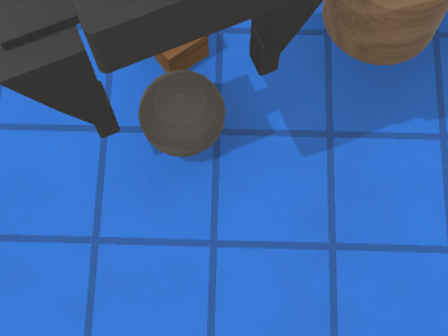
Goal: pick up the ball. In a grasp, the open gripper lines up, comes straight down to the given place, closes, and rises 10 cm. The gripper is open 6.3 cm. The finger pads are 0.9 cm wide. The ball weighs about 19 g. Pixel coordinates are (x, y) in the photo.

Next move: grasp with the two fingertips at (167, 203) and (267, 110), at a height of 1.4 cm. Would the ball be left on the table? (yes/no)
yes
